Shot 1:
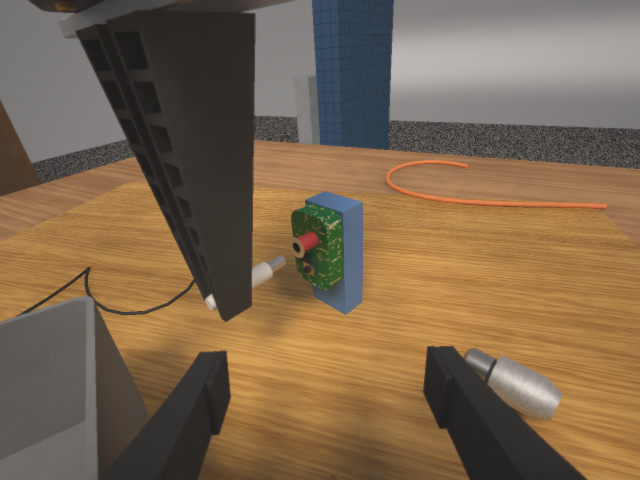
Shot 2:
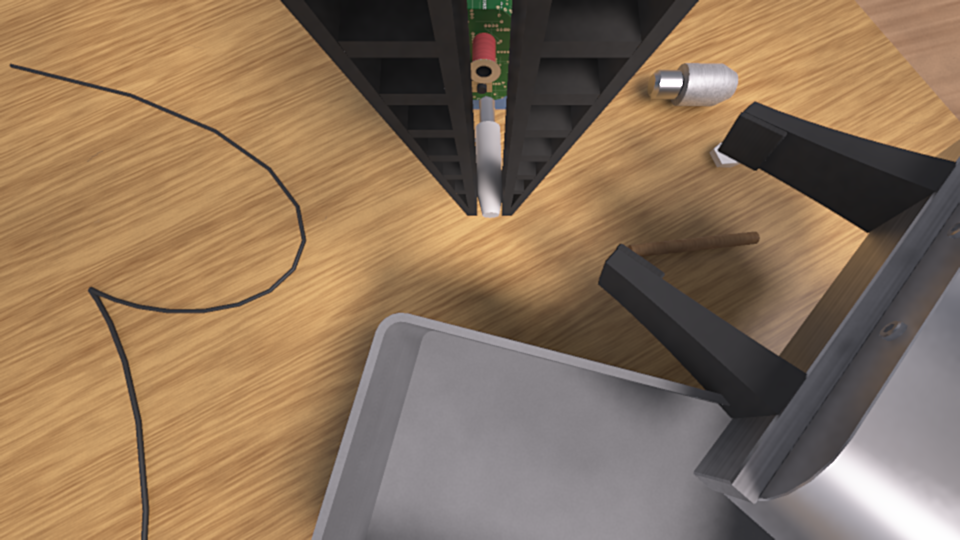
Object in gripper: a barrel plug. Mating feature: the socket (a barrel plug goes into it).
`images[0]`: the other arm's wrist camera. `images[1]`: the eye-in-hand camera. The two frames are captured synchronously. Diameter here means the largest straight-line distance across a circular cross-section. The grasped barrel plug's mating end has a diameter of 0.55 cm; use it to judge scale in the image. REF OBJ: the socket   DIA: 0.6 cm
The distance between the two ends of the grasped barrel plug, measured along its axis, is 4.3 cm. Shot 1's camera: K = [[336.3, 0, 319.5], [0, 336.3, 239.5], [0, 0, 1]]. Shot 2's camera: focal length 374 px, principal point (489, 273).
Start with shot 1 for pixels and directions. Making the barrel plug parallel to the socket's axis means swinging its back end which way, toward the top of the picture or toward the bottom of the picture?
up
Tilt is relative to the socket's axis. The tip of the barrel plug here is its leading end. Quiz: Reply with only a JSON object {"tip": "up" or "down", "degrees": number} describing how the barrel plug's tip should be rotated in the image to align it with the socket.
{"tip": "down", "degrees": 2}
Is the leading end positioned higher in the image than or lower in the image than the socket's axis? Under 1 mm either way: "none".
lower
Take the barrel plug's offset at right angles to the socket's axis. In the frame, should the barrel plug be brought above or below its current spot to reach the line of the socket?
Above
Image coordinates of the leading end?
(283, 259)
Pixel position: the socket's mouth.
(296, 247)
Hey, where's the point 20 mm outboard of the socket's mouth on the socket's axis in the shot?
(265, 264)
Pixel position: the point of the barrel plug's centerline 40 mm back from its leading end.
(214, 301)
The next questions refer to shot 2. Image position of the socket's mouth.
(483, 71)
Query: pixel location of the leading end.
(486, 100)
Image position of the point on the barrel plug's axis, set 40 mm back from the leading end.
(490, 206)
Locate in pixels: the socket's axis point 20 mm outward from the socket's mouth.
(483, 122)
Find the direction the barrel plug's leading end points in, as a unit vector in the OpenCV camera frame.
[-0.03, -0.98, 0.18]
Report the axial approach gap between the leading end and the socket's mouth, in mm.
9.9 mm
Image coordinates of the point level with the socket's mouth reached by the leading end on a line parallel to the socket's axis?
(486, 75)
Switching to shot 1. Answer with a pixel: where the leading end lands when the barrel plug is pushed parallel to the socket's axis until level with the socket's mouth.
(298, 251)
